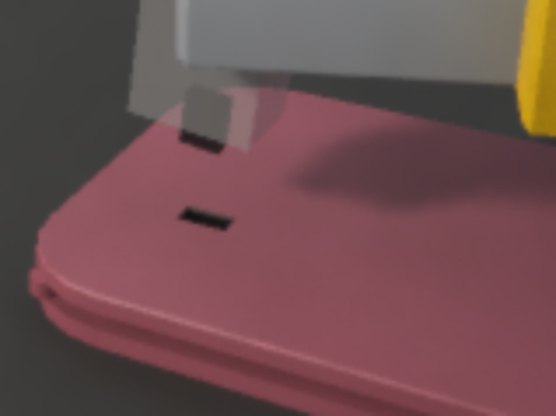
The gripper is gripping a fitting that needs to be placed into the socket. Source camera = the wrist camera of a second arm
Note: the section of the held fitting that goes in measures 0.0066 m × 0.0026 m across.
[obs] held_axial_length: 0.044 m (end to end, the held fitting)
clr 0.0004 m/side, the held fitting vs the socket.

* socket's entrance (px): (206, 218)
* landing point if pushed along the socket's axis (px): (200, 210)
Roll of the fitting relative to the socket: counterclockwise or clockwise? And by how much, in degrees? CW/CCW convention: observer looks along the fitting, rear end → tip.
Unclear from this view: probably between 6° clockwise and 31° counterclockwise. I'd look again from closer, or from another side.
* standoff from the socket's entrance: 11.3 mm
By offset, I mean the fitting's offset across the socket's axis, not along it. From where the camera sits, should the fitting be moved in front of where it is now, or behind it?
in front
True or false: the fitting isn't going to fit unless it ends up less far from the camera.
True
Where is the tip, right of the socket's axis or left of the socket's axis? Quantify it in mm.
left, 0.9 mm
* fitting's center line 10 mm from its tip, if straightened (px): (203, 83)
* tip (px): (202, 144)
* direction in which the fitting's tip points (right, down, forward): [-0.08, 0.84, 0.53]
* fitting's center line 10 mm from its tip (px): (210, 86)
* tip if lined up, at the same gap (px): (207, 152)
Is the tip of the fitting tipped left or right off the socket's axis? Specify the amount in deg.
left, 6°
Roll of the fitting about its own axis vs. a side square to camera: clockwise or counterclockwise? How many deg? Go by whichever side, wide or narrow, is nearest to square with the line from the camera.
Hard to tell from this view: somewhere between 49° clockwise and 12° clockwise. A closer look or another angle would help.
